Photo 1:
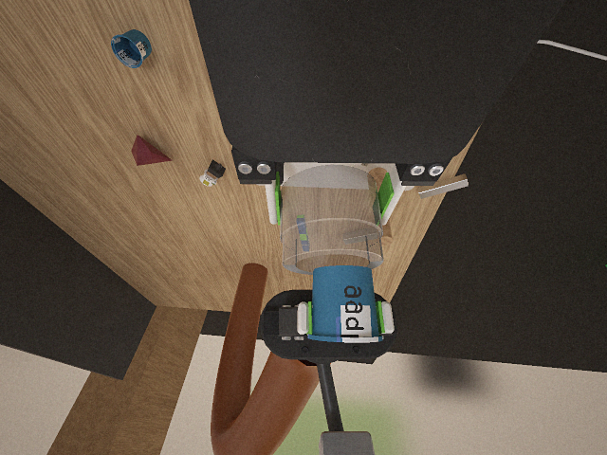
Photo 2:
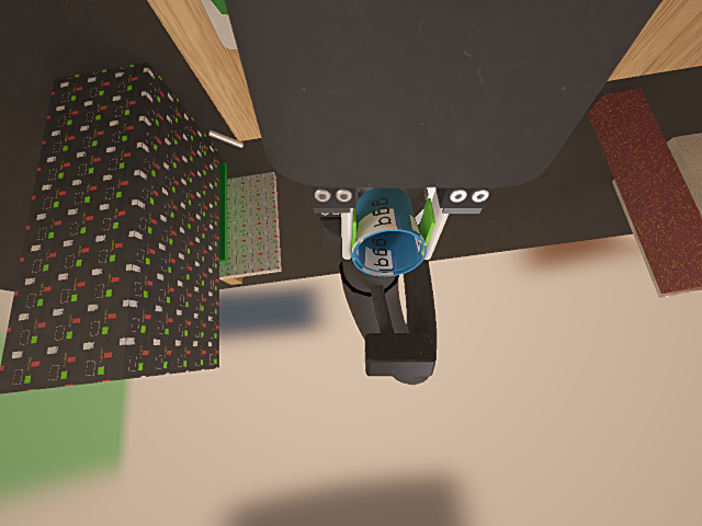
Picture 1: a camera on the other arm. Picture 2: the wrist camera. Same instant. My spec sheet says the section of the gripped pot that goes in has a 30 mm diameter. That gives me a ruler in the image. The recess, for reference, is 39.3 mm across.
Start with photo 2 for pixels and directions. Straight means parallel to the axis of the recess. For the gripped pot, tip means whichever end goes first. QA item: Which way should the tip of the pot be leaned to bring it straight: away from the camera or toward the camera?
The tip should be leaned 4° toward the camera.
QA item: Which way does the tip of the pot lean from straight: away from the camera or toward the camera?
The tip leans 4° away from the camera.
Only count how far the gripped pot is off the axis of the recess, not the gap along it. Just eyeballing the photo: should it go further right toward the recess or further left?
It should go further right.
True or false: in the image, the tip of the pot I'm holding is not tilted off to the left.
False
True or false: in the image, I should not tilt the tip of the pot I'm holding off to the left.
True
